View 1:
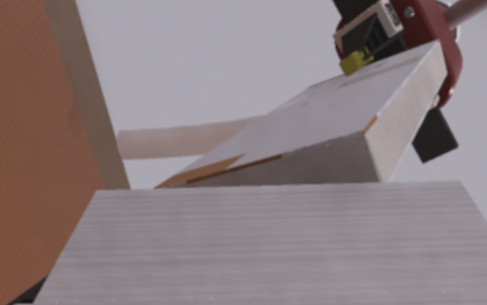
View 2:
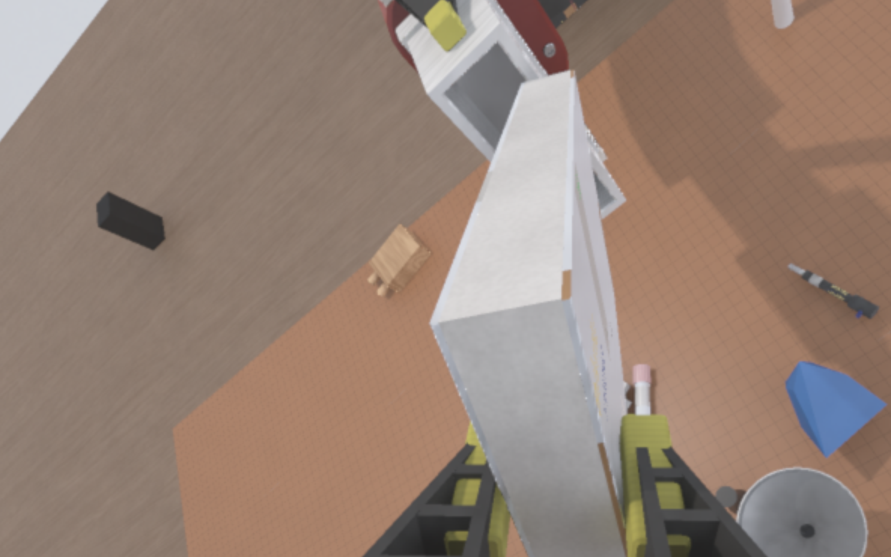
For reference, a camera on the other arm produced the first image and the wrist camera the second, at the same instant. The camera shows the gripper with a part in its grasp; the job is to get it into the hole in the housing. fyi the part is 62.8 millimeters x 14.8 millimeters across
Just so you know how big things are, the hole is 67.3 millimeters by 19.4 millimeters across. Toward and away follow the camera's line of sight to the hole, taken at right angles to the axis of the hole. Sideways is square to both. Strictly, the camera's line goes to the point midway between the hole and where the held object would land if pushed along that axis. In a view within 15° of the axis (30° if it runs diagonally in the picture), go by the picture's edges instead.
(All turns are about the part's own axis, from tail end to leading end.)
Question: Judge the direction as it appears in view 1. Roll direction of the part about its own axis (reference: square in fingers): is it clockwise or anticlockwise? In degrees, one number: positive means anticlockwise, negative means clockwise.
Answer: -12.8

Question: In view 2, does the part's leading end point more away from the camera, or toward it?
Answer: Away

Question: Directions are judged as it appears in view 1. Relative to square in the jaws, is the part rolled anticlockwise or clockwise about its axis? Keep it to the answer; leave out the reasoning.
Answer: Clockwise

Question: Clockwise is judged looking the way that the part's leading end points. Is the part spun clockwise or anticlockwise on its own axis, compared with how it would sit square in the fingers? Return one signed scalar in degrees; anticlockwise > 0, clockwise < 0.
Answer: 12.8
